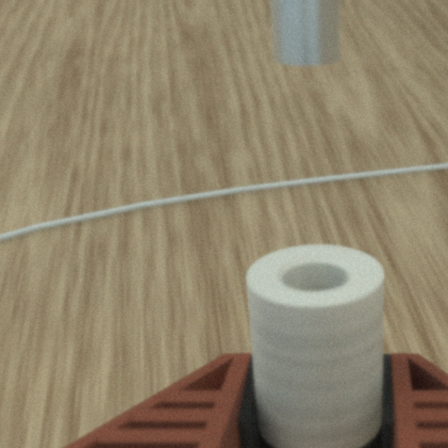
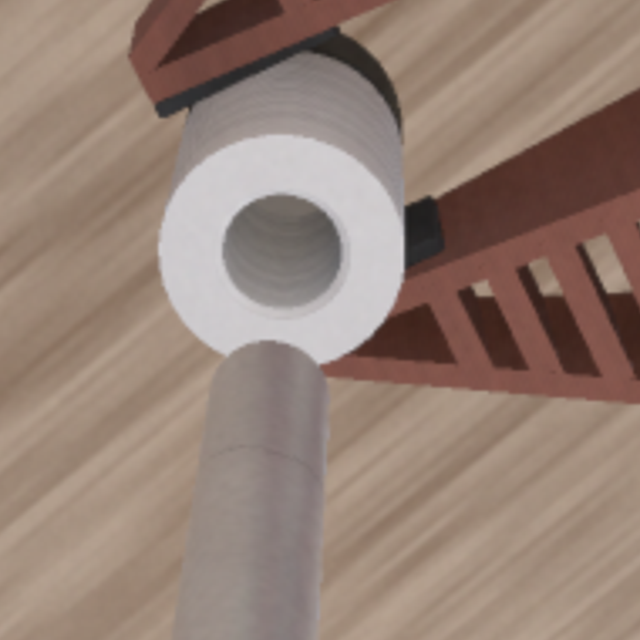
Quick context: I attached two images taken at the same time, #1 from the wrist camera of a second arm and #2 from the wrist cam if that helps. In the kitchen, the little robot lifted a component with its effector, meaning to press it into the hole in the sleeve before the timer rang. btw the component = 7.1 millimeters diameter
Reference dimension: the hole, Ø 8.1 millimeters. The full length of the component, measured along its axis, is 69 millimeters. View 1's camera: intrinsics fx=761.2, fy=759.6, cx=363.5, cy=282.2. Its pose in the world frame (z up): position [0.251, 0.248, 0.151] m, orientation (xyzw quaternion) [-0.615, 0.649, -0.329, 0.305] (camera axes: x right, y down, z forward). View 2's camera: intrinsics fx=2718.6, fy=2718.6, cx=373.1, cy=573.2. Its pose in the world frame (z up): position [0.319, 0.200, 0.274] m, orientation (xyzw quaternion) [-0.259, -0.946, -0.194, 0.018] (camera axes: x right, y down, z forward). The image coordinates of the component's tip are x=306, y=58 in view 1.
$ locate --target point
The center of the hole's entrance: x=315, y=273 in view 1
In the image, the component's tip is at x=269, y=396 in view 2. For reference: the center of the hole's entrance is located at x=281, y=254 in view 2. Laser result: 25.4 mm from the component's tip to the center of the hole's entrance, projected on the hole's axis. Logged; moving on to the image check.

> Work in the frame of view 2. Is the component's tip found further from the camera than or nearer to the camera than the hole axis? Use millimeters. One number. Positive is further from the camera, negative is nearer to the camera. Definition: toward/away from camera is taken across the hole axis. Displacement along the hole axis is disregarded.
0.1
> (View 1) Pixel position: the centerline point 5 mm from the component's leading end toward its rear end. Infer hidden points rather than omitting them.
x=305, y=8
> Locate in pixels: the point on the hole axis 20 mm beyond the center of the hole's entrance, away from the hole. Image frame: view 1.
x=309, y=109
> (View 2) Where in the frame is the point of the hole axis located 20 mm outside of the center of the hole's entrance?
x=271, y=361
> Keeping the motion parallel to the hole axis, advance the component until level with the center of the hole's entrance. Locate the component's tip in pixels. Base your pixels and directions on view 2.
x=283, y=256
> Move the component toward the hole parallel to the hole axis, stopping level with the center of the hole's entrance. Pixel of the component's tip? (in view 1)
x=314, y=273
